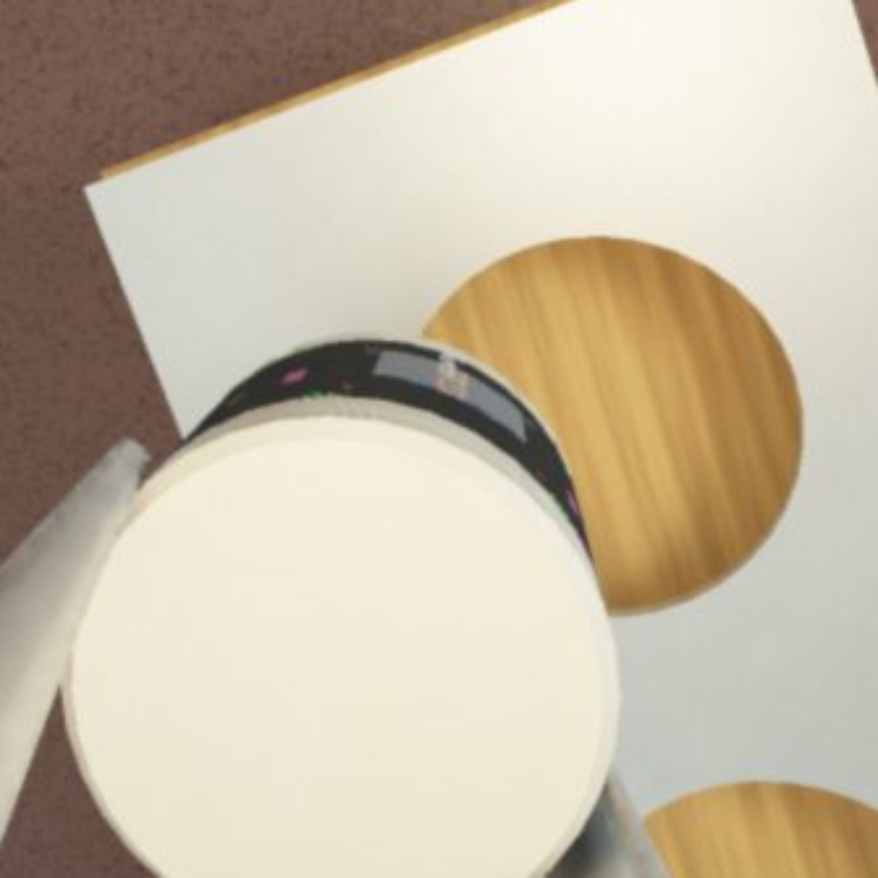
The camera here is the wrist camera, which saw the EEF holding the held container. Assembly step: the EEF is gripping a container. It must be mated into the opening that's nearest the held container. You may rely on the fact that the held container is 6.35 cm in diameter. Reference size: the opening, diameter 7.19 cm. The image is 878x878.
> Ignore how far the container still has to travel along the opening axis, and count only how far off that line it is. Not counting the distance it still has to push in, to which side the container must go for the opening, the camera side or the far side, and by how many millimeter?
To the camera side, 13.0 mm.

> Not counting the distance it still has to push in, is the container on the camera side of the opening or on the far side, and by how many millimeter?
On the far side, 13.0 mm.

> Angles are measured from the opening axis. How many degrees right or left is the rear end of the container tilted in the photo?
4.5° right.

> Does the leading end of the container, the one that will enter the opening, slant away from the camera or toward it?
away

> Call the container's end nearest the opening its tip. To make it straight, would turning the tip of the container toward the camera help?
Yes

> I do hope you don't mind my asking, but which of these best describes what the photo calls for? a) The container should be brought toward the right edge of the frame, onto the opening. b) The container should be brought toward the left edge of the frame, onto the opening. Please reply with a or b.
a

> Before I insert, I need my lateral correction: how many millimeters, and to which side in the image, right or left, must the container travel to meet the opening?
30.7 mm, right

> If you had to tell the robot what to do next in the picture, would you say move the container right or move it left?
I'd say move it right.
